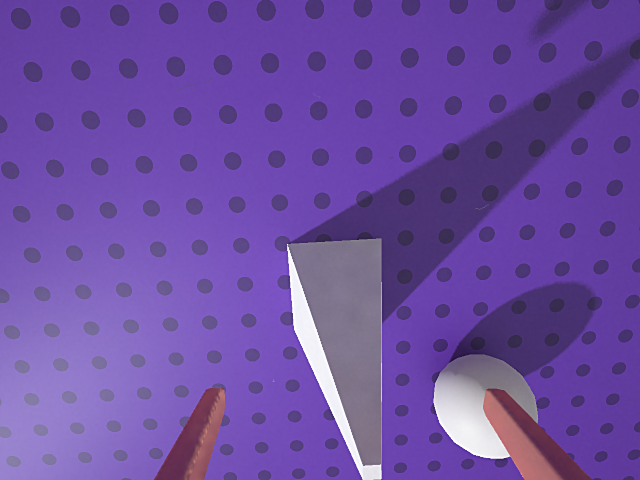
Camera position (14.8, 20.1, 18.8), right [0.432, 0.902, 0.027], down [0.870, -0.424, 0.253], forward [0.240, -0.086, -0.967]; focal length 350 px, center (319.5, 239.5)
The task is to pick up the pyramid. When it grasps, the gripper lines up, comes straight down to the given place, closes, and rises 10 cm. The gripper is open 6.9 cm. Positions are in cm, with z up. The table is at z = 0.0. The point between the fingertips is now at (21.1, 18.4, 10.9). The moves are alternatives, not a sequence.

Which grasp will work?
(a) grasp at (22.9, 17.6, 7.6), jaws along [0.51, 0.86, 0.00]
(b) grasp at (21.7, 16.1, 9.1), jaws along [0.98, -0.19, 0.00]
(a)

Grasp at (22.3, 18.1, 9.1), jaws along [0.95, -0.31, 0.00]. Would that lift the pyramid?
Yes

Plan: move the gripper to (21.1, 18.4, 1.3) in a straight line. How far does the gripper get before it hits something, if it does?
All the way
